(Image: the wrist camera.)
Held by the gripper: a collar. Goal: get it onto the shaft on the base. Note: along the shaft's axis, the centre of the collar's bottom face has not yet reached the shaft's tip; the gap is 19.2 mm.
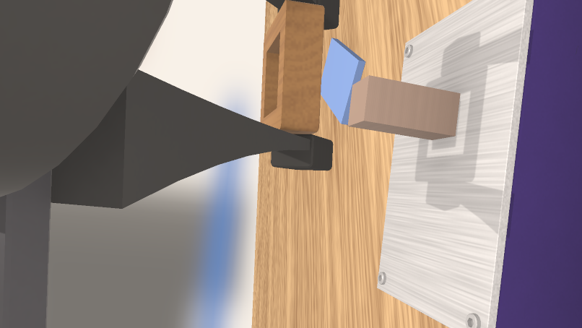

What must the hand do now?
Tilt the collar's rear end 4° toward the top of the picture, pivoting on its leading end. Move the collar 3.4 mm toward the bottom of the picture. Then slide it straight on.
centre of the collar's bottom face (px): (305, 81)
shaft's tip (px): (357, 102)
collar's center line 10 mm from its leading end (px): (275, 78)
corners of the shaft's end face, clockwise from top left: (352, 84), (369, 75), (363, 120), (347, 126)
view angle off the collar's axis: 76°
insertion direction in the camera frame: [0.96, 0.11, 0.26]
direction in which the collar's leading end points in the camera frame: [0.96, 0.04, 0.26]
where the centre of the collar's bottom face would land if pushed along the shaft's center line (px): (359, 91)
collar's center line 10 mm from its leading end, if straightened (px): (275, 76)
